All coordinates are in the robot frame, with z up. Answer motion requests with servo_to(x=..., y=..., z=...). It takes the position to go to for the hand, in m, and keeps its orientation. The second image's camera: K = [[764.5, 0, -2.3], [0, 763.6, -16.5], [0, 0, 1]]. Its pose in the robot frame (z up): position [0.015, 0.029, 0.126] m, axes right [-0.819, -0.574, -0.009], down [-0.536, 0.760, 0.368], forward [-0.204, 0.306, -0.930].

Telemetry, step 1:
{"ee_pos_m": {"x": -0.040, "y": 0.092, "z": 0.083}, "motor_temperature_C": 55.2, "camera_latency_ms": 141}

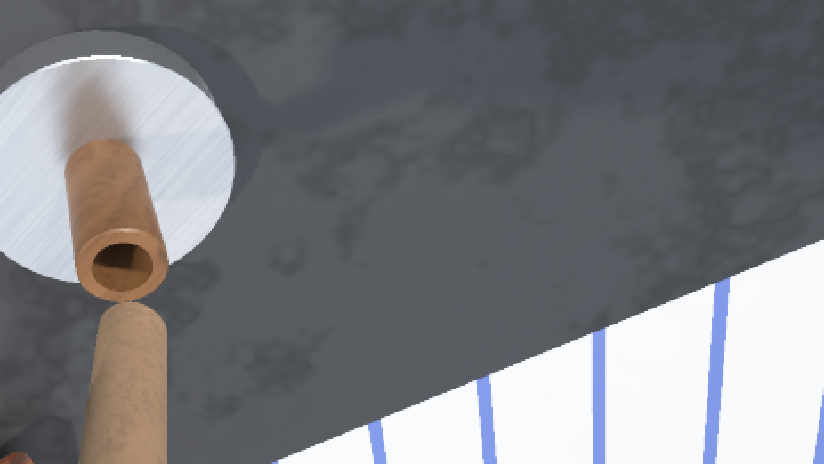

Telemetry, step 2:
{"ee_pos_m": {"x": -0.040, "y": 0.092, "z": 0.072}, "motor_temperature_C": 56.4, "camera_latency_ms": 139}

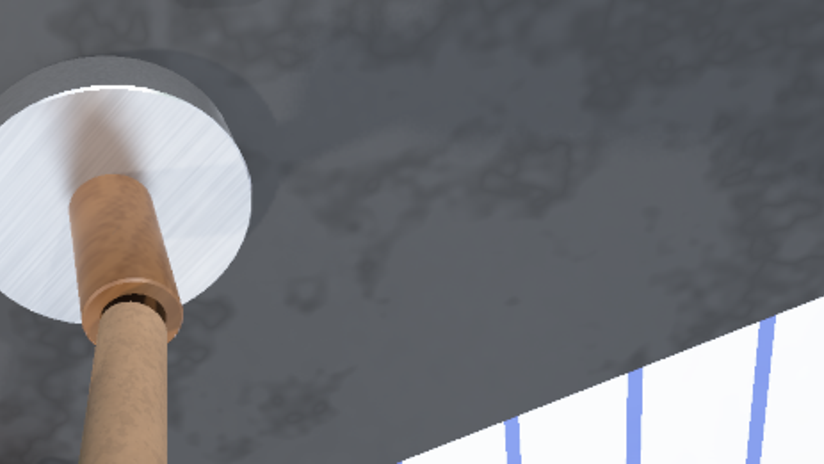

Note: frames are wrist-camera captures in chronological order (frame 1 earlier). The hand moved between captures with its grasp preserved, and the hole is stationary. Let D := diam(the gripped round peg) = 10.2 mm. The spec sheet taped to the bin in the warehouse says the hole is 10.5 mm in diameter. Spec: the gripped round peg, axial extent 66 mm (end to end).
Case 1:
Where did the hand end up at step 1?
{"x": -0.040, "y": 0.092, "z": 0.083}

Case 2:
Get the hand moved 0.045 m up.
servo_to(x=-0.040, y=0.092, z=0.117)
